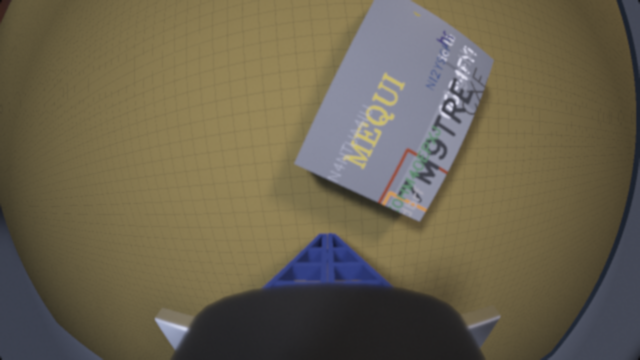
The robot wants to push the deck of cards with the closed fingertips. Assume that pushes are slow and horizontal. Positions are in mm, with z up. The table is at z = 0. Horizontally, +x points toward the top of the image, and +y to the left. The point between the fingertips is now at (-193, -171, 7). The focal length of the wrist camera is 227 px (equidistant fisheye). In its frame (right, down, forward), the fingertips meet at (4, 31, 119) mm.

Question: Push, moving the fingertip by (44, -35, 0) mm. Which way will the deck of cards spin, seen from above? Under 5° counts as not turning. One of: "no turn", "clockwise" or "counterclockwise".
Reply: counterclockwise
